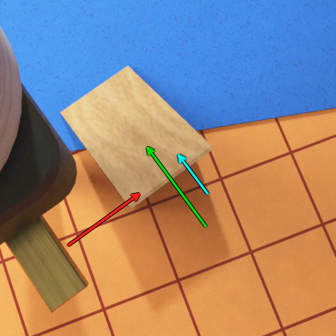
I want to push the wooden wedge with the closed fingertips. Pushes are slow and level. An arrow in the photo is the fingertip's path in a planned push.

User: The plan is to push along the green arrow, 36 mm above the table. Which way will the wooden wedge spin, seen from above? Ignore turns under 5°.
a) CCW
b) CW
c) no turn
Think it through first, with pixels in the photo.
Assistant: The push goes from (205, 226) to (147, 147).
In the photo, it goes mostly up.
The center of mass is at (139, 146). Projected to the push's height, it's at (141, 138).
The push's line passes through the center of mass.
Pushing up, through the center of mass, slides it with almost no turn.
Answer: c
